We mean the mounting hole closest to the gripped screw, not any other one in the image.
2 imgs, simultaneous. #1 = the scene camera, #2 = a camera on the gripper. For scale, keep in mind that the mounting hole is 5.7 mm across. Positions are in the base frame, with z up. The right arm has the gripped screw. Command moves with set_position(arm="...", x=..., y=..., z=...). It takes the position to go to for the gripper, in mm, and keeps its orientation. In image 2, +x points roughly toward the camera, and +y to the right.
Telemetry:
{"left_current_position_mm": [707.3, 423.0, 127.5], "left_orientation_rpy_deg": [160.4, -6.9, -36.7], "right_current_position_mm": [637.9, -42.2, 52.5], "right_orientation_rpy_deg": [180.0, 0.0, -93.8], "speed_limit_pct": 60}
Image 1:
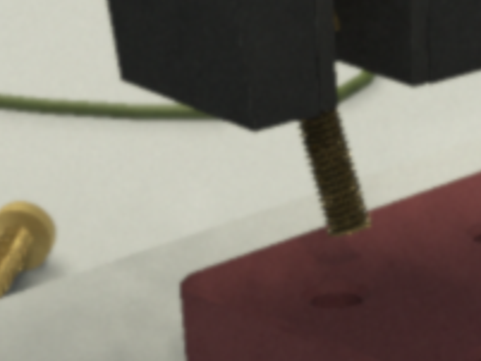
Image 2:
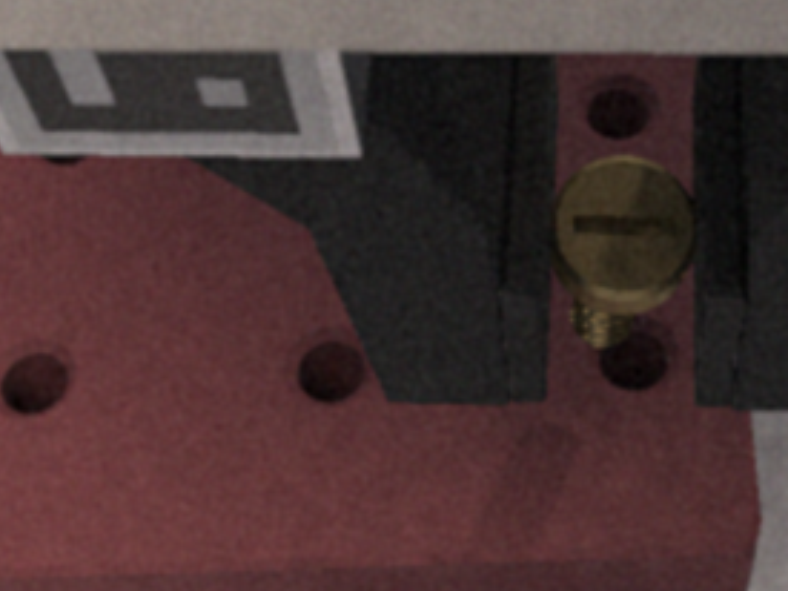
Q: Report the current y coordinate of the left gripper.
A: 423.0 mm
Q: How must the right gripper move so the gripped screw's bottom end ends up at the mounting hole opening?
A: set_position(arm="right", x=637.8, y=-39.7, z=45.9)
